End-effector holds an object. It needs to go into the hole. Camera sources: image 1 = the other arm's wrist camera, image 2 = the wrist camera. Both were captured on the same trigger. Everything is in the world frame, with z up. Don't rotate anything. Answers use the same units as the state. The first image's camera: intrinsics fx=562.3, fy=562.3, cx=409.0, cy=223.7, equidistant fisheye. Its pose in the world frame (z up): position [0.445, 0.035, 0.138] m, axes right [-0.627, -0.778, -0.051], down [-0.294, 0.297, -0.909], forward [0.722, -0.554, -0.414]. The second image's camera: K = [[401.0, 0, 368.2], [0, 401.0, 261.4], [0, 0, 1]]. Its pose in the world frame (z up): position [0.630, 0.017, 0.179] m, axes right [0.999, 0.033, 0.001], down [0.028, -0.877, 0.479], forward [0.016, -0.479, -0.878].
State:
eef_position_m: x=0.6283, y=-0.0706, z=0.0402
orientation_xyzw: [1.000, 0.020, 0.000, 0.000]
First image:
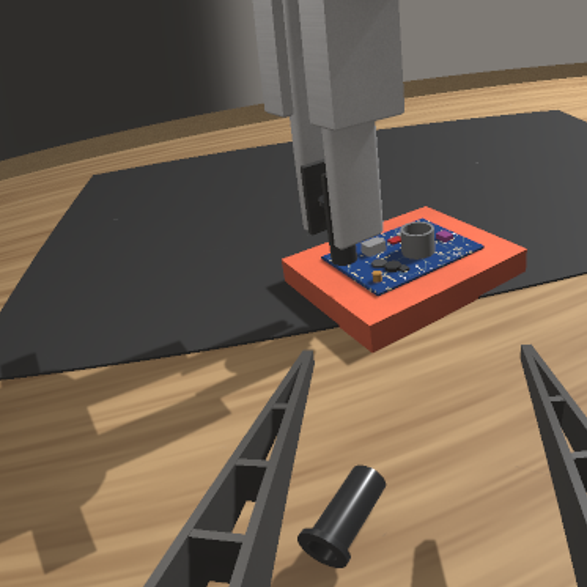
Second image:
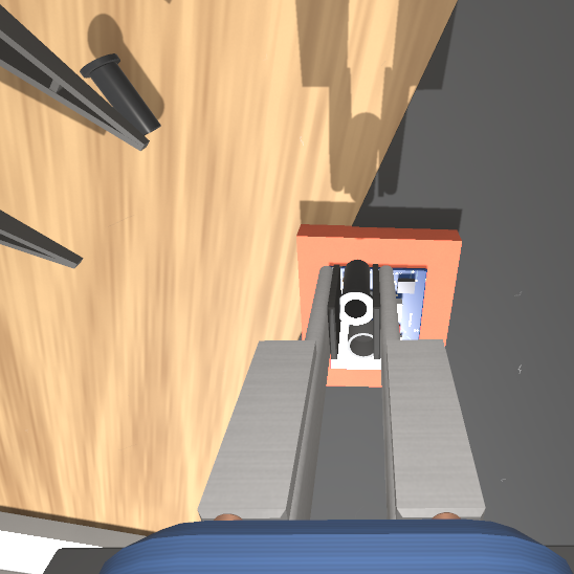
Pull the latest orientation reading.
[1.000, 0.020, 0.000, 0.000]
